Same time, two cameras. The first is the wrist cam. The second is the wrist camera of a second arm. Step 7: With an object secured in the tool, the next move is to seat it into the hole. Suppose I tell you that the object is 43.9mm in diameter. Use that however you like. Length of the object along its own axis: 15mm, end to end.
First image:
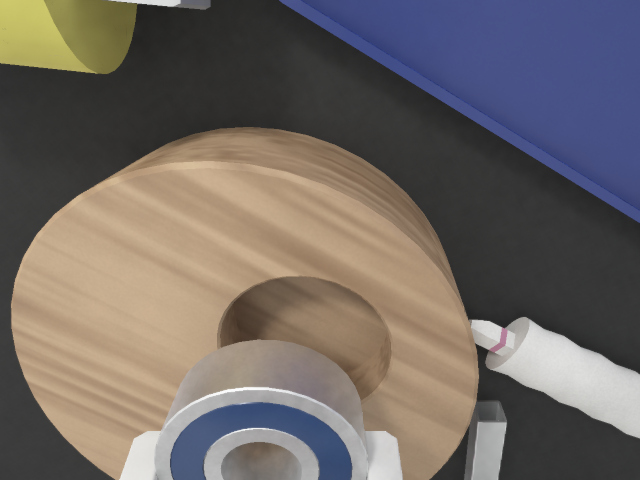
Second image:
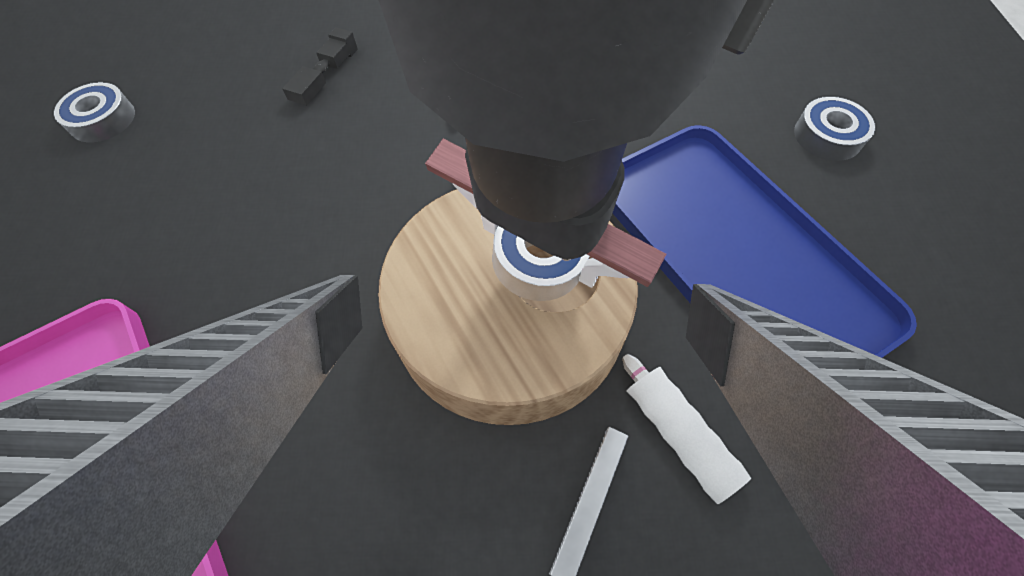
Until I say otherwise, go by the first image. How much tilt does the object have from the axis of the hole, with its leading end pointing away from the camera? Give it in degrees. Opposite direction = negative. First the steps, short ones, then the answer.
Leading end at (269, 416)
10 mm back along its center line: (264, 451)
If it were straight, that would be at (259, 453)
The difference has a component of 2.0 px nearer to the camera
At about 3.08 px/mm, that's 2.0 / 3.08 = 0.6 mm
Its tail end leans asin(0.6 / 10) = 3° that way, so its leading end points further from the camera
=> 3

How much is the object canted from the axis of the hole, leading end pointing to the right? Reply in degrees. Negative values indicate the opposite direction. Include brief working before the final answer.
Leading end at (269, 416)
10 mm back along its center line: (264, 451)
If it were straight, that would be at (259, 453)
The difference has a component of 3.9 px to the right
At about 4.65 px/mm, that's 3.9 / 4.65 = 0.8 mm
Its tail end leans asin(0.8 / 10) = 5° that way, so its leading end points to the left
=> -5

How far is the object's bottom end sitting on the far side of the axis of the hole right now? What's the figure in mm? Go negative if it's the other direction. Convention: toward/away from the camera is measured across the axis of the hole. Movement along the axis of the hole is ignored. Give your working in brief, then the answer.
The first image: leading end at (269, 416), hole at (304, 352)
The second image: leading end at (538, 259), hole at (554, 271)
Let g be the gap along the axis, d the offset away from the first image's camera, and s the offset to the right in the first image
s ≈ -5.1 mm
In the first image it looks 15.8 mm out along the axis: 0.66 g + 0.75 d + 0.02 s = 15.8
In the second image it looks 4.7 mm out along the axis: 0.51 g - 0.71 d - 0.48 s = 4.7
Solving: g = 15.3 mm, d = 7.8 mm
=> 7.8
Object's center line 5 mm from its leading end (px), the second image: (539, 254)
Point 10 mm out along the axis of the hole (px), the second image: (556, 261)
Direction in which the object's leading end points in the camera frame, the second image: [-0.09, 0.47, 0.88]
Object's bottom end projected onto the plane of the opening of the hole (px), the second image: (537, 275)
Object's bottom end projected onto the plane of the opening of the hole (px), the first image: (280, 370)

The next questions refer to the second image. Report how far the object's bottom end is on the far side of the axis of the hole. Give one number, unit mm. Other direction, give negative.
-3.4
